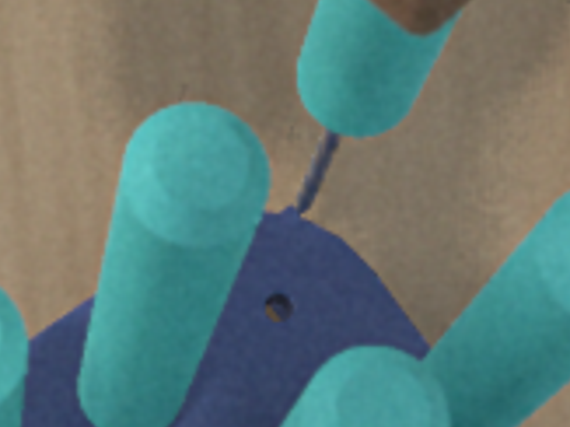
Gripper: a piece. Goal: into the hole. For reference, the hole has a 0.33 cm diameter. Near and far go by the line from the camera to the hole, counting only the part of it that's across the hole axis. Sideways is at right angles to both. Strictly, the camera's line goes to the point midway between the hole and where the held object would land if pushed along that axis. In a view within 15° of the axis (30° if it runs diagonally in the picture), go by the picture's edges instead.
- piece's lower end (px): (298, 213)
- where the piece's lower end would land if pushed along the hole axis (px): (283, 245)
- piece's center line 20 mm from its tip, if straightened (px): (342, 121)
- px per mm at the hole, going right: 9.1
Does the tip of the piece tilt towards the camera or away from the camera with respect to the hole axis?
away
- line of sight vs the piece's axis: 24.5°
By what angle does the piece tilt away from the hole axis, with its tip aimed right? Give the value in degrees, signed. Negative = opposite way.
0.9
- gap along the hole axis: 8.3 mm
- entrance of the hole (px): (279, 307)
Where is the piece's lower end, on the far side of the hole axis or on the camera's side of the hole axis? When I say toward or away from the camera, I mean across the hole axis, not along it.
far side
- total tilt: 2.2°
